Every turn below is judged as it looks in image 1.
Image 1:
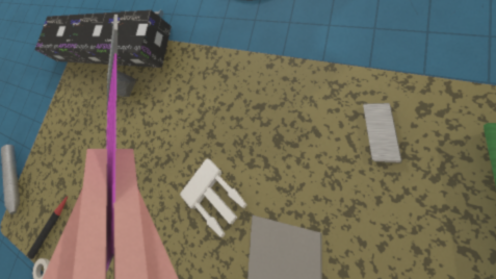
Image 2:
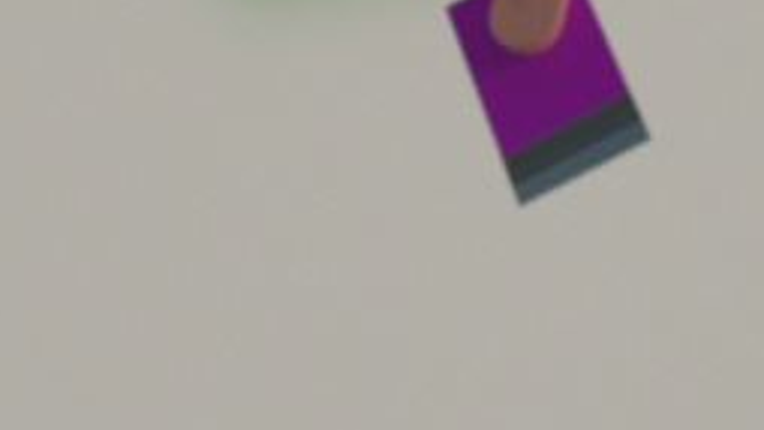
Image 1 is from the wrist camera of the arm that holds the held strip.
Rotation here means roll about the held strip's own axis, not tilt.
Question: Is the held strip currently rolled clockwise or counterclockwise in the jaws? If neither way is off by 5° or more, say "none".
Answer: none
